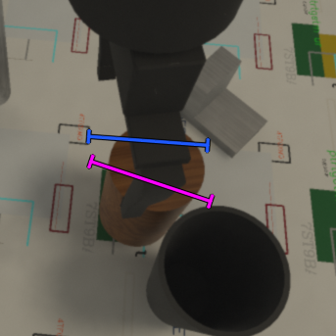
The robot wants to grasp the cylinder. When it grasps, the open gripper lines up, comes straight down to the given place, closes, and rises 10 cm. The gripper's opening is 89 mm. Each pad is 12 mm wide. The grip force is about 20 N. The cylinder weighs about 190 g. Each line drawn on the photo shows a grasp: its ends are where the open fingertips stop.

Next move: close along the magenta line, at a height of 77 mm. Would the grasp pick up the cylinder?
Yes
